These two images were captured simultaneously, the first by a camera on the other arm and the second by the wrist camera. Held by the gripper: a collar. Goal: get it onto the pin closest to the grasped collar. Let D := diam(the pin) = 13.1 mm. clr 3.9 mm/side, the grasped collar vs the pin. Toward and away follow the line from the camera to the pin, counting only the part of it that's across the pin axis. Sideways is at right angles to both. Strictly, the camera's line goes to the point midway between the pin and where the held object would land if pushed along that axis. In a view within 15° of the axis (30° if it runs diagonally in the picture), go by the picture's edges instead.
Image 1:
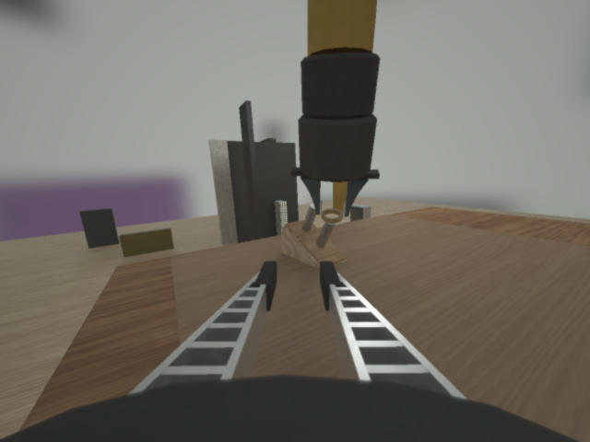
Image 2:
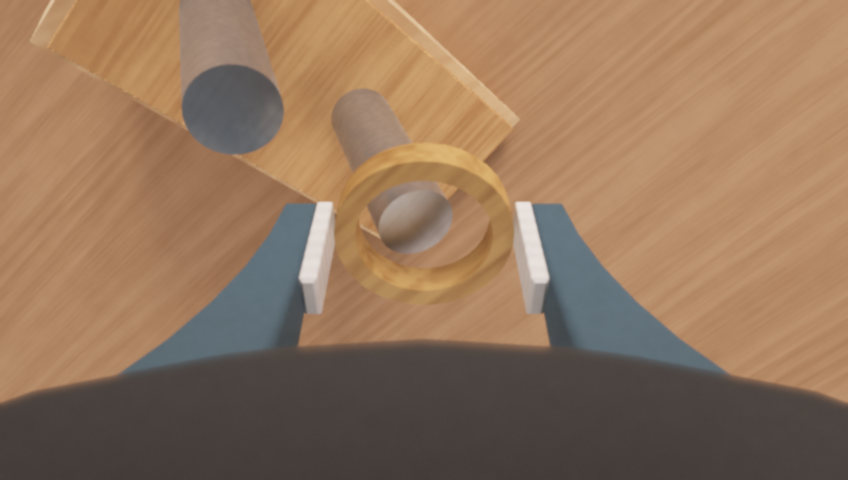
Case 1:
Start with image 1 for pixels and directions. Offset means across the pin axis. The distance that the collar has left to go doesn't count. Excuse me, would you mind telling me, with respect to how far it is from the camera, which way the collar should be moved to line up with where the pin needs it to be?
Nearer the camera
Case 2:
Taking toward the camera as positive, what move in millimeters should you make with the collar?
4.0 mm
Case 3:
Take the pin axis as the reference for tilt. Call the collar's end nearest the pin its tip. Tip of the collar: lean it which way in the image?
Left
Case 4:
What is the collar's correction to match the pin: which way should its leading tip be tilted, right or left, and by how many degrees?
Left, 18 degrees
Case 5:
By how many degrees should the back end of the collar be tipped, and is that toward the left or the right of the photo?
18°, toward the right.
